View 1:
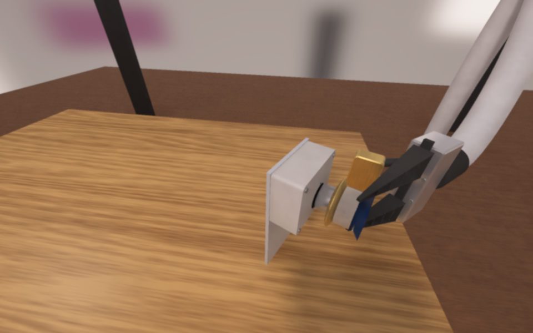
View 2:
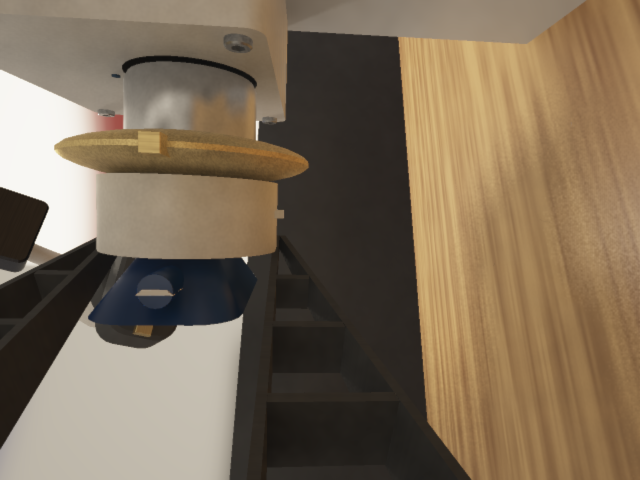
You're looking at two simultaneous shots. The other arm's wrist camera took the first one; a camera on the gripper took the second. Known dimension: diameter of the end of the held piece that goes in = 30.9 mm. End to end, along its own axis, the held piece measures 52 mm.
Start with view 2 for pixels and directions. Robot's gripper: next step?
Move the held piece 0.0032 m farther from the camera. Then guide it straight in.
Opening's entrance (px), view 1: [317, 195]
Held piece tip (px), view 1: [320, 195]
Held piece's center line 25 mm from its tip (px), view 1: [341, 204]
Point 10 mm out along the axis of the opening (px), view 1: [326, 199]
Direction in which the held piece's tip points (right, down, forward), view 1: [-0.83, -0.35, 0.44]
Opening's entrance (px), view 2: [192, 79]
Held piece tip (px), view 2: [193, 82]
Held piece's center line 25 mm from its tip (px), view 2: [192, 185]
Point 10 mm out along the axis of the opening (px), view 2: [192, 119]
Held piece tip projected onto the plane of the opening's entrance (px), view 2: [193, 75]
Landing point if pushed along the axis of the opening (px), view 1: [318, 194]
